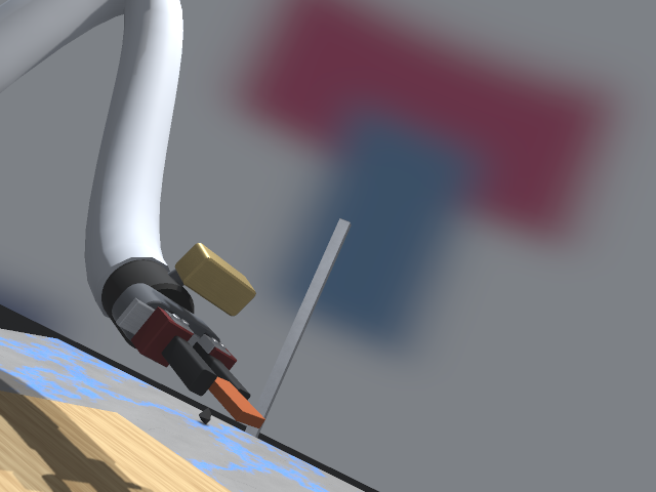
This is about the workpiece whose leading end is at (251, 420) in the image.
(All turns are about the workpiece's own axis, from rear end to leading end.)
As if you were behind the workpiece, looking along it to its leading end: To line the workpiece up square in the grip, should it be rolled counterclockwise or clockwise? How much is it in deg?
6° counterclockwise
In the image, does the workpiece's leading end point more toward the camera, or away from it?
Toward
